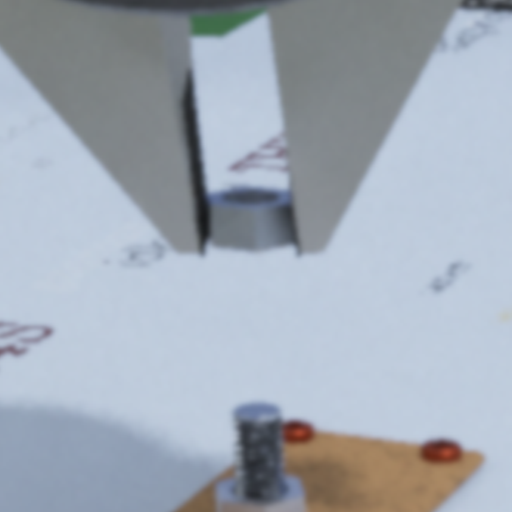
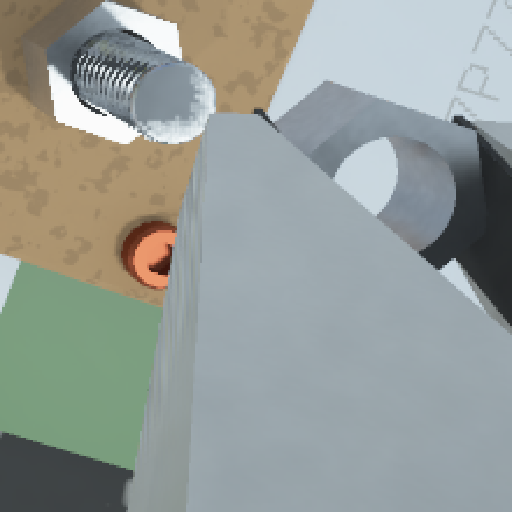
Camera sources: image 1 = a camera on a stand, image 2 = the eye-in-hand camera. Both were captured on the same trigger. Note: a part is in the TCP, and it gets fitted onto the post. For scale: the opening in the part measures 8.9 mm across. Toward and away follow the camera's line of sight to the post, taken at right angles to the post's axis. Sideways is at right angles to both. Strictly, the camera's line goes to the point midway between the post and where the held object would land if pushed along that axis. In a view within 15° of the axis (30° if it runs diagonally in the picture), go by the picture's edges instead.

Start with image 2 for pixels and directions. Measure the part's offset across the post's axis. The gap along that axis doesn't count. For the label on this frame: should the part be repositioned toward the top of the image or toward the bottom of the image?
Bottom
